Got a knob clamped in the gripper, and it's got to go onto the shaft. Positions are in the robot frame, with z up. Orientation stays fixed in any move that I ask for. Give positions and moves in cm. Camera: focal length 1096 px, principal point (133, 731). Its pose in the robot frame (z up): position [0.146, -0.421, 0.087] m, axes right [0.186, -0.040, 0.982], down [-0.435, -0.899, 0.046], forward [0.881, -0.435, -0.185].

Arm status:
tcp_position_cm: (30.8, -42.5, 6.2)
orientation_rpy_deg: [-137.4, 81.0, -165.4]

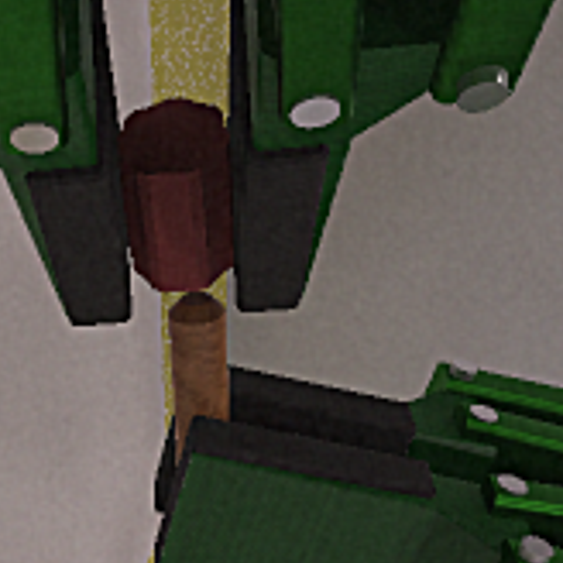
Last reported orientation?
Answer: [-137.4, 81.0, -165.4]

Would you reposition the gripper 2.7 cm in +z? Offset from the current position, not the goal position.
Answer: (0.0, 0.0, 2.7)

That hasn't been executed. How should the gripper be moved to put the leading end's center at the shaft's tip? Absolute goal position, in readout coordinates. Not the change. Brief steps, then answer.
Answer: Now at (30.8, -42.5, 6.2)
Move by (-0.2, -0.5, 0.2)
x: 30.8 - 0.2 = 30.6
y: -42.5 - 0.5 = -43.0
z: 6.2 + 0.2 = 6.4
=> (30.6, -43.0, 6.4)
